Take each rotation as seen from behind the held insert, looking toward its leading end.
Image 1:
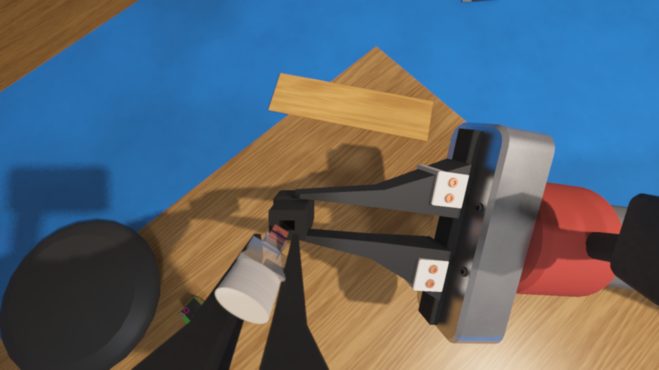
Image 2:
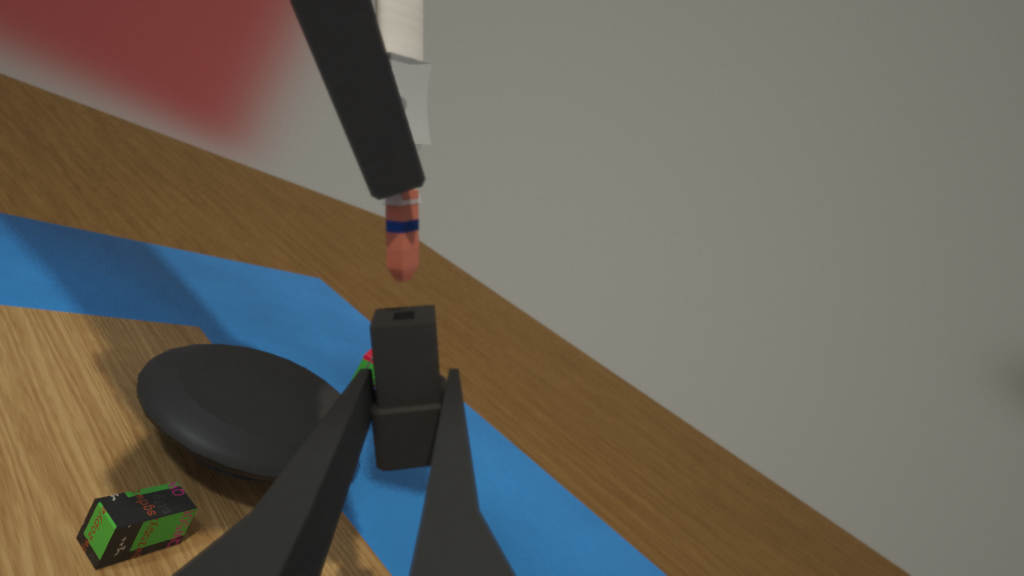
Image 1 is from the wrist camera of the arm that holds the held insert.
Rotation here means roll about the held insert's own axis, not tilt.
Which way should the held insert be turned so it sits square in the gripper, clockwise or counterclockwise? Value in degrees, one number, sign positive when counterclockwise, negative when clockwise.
31.9
